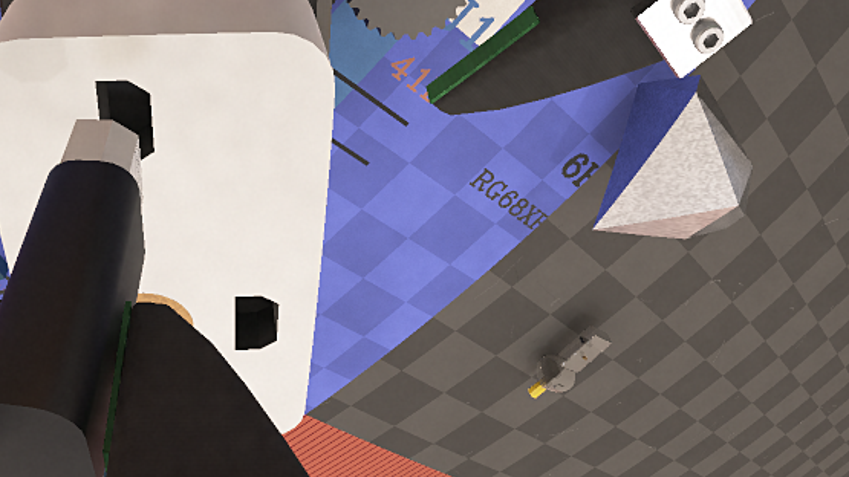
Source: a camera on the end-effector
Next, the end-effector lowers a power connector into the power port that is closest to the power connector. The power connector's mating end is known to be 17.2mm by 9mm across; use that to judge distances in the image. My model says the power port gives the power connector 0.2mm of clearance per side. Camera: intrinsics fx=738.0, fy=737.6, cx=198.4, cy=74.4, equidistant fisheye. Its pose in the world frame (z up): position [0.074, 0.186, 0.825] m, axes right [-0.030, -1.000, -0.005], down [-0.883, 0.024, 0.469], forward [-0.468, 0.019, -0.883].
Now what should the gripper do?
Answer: Tilt the power connector's back end 3.3° right and 3.4° closer to the camera, pivoting on its leading end. Shift the power connector 1.1 mm right and 4.7 mm farther from the camera. Then push it straight in.
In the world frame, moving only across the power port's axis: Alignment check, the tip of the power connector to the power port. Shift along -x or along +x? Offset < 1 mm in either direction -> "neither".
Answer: -x
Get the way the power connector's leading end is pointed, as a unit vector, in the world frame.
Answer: [0.04, -0.07, -1.00]
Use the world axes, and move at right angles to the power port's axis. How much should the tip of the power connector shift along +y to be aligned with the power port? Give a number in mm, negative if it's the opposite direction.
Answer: 0.0
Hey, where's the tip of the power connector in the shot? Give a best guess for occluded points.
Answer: (112, 165)
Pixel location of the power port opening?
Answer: (126, 123)
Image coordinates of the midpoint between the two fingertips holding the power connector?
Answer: (70, 313)
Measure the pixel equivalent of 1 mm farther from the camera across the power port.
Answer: 4.7
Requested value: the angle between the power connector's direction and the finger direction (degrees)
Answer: 11.1°
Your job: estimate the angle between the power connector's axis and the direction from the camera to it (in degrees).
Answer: 39.2°
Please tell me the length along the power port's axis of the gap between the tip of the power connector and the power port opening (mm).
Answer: 19.9 mm
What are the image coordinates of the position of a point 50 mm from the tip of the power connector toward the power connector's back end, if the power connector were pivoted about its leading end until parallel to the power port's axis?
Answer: (64, 445)
